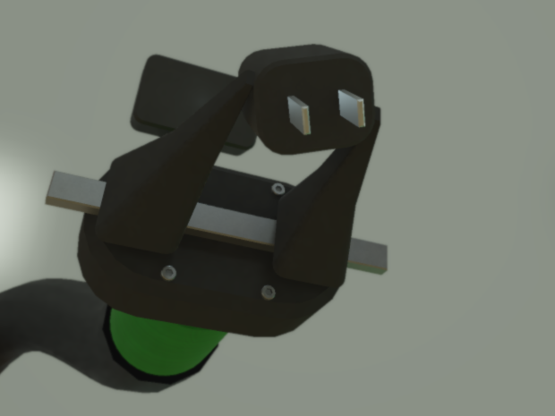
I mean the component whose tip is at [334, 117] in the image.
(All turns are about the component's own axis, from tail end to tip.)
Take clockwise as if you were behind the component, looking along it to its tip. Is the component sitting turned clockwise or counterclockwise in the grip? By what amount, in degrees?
clockwise, 22°

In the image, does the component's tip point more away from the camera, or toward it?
toward
